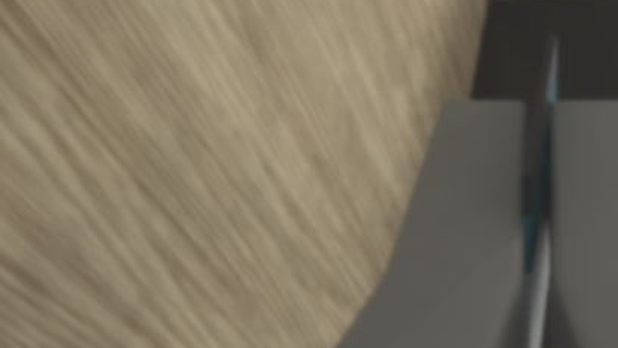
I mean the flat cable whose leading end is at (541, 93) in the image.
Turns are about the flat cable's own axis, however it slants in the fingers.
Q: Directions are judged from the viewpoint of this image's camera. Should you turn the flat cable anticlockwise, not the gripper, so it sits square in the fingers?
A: Yes
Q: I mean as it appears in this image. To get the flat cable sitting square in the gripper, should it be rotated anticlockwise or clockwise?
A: Anticlockwise
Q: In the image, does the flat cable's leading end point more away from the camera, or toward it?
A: Toward
